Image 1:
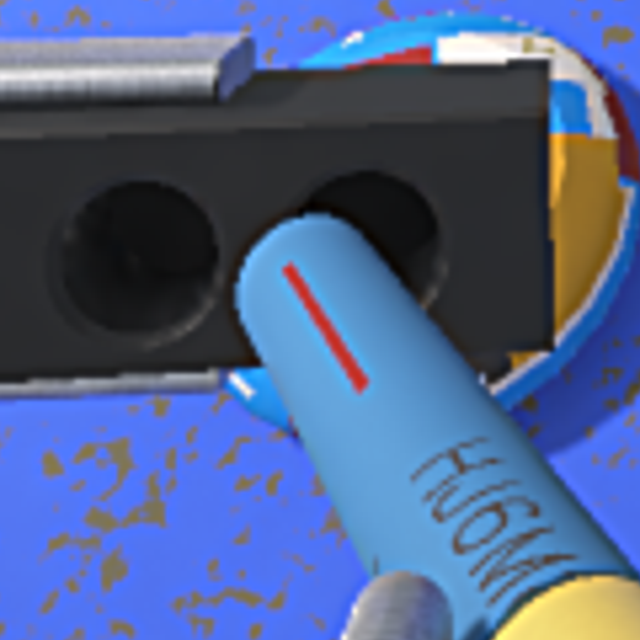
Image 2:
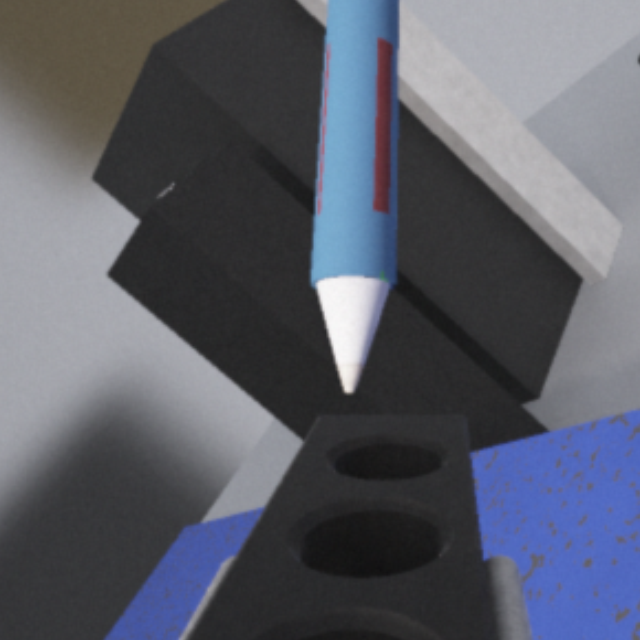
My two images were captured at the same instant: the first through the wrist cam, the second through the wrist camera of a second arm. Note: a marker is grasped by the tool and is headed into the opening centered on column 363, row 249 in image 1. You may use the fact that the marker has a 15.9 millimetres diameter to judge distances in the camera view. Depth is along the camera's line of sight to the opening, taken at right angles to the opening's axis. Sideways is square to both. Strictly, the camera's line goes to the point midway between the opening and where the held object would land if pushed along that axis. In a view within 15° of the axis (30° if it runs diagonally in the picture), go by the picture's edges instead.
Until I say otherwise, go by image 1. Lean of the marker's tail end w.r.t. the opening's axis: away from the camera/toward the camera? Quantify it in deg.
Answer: toward, 9 degrees

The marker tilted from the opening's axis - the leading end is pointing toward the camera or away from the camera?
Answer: away

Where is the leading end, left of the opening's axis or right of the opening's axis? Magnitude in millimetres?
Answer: left, 10.7 mm

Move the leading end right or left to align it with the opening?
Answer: right

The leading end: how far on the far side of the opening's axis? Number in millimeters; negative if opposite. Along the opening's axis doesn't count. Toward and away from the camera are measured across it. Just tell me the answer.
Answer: -2.0

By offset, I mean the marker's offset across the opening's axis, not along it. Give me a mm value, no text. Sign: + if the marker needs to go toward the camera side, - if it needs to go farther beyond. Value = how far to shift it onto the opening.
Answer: -2.0
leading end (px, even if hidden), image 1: [278, 240]
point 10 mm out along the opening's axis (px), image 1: [354, 274]
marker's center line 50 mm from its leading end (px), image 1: [366, 376]
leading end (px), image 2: [349, 392]
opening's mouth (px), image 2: [388, 454]
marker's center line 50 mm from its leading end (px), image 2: [359, 137]
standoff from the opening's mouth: 14.2 mm
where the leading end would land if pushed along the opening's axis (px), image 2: [349, 473]
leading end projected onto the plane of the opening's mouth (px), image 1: [296, 207]
